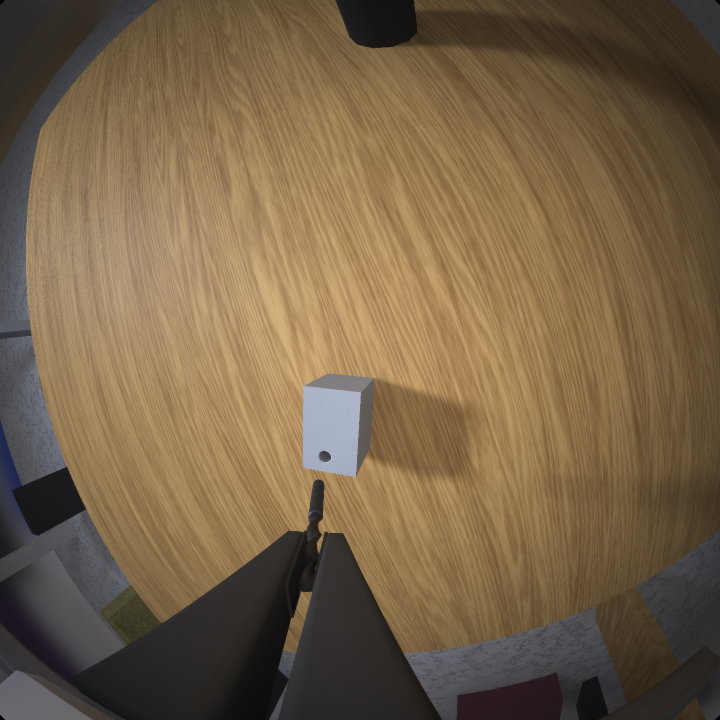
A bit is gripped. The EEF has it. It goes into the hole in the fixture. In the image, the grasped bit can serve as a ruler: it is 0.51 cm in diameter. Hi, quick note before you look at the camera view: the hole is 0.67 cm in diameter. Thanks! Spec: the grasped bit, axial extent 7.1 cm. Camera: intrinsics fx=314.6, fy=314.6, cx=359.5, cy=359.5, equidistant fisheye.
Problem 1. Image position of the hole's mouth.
[324, 457]
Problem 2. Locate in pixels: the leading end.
[318, 484]
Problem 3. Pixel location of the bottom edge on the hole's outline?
[325, 462]
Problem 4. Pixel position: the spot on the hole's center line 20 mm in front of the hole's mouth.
[312, 473]
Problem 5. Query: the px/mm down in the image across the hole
1.6
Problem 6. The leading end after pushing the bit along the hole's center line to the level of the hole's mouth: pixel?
[340, 453]
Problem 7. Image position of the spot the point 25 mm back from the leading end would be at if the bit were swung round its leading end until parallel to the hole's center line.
[296, 515]
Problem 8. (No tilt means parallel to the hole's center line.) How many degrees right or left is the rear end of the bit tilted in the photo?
17° right.
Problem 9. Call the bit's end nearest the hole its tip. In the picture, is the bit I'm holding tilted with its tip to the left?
Yes
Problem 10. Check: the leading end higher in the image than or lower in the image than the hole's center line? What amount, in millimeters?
3 mm higher
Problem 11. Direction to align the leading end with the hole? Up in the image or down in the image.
down
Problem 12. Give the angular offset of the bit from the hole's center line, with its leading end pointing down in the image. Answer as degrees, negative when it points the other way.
8
